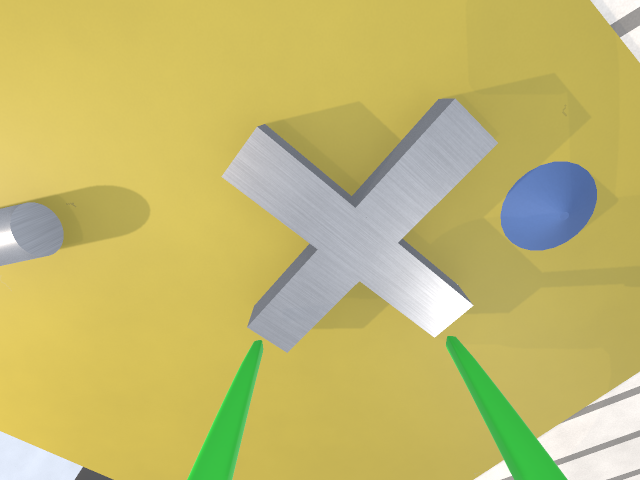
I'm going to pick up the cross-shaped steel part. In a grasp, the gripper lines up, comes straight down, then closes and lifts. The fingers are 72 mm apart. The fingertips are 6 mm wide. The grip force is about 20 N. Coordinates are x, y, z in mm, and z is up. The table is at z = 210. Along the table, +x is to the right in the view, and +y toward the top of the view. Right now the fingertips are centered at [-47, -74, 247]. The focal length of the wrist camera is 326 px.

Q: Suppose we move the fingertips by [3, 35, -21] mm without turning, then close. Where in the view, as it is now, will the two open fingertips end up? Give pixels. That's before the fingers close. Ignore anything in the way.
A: [272, 242] and [447, 237]

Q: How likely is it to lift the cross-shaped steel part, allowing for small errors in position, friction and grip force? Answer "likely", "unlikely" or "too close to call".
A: too close to call
